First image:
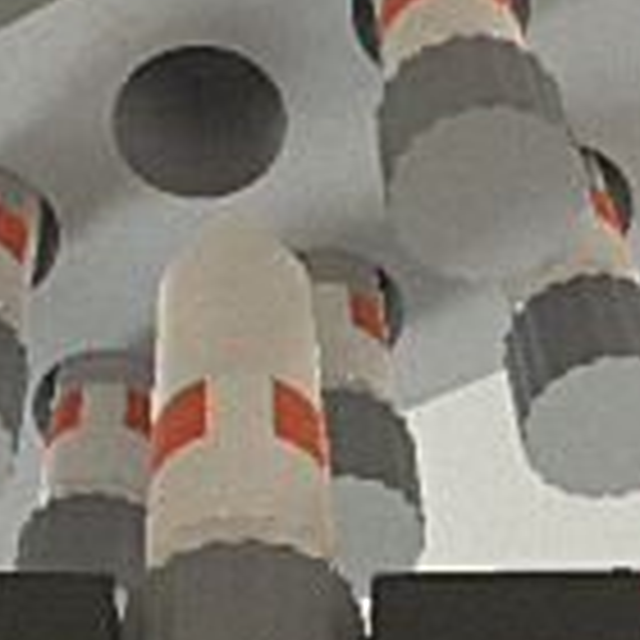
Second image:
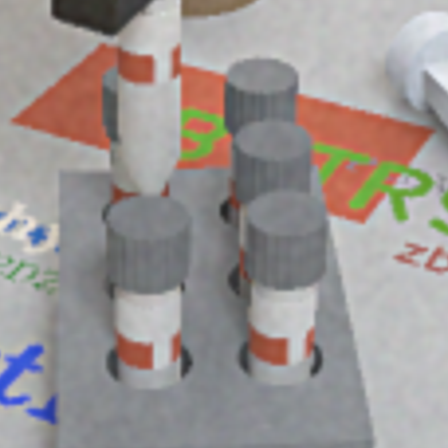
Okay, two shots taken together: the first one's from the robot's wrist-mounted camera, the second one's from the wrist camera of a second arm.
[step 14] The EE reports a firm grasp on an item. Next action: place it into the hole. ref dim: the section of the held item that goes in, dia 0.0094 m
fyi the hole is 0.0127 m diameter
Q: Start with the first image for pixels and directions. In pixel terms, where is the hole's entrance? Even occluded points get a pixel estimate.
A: (199, 124)

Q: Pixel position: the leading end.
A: (234, 227)

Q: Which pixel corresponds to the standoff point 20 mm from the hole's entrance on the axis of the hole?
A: (192, 276)

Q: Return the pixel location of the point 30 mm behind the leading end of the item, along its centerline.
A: (240, 533)

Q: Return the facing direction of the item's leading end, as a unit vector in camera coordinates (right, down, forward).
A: [-0.01, -0.55, 0.83]

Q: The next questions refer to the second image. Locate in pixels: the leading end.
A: (150, 199)

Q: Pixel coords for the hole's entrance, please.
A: (144, 283)

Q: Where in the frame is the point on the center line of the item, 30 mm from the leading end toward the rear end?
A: (148, 24)

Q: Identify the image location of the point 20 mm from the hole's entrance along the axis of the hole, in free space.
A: (143, 176)

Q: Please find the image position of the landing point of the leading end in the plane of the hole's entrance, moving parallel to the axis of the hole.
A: (151, 275)

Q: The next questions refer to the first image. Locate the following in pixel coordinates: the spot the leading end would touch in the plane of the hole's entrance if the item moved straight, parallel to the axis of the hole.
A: (235, 123)

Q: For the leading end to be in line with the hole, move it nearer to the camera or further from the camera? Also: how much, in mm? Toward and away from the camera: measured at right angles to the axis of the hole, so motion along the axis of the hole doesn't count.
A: further, 0.2 mm

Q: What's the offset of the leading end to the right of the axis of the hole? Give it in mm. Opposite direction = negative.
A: 2.6

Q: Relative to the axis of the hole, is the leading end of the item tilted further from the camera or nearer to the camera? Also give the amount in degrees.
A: further, 1°

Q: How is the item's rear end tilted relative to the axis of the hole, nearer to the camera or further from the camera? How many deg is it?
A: nearer, 1°

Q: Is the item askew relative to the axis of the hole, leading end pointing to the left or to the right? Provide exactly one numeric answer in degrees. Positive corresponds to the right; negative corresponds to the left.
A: -1
